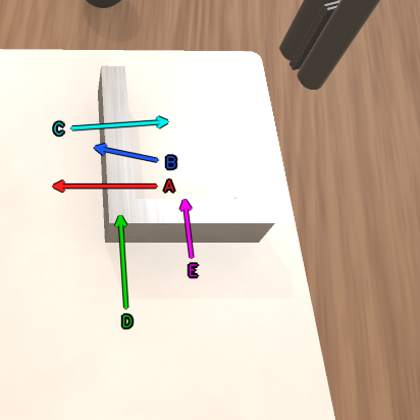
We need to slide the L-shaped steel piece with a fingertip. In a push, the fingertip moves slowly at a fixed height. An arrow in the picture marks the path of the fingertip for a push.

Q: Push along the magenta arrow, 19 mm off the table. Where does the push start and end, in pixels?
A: From (191, 256) to (184, 200)

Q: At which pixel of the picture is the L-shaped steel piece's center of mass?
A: (148, 179)

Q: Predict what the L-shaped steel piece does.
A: It slides, and turns counterclockwise by about 15° (seen from above).
